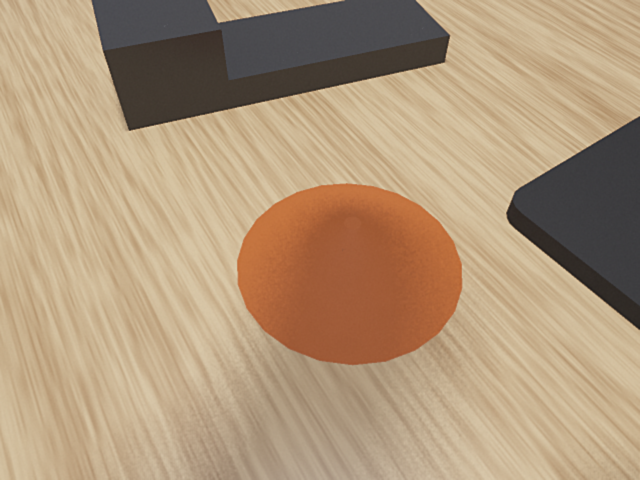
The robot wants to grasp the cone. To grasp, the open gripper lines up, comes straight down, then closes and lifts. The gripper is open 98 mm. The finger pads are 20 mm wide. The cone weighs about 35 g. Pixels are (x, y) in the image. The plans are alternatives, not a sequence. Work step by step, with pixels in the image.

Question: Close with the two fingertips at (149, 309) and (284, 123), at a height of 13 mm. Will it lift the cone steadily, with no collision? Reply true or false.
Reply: Way in: clear.
Between the pads: nothing. They close 12 mm short of it.
Answer: false

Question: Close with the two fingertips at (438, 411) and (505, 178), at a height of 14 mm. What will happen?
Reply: Way in: clear.
Between the pads: nothing. They close 10 mm short of it.
Answer: The fingers miss it, and close on air.
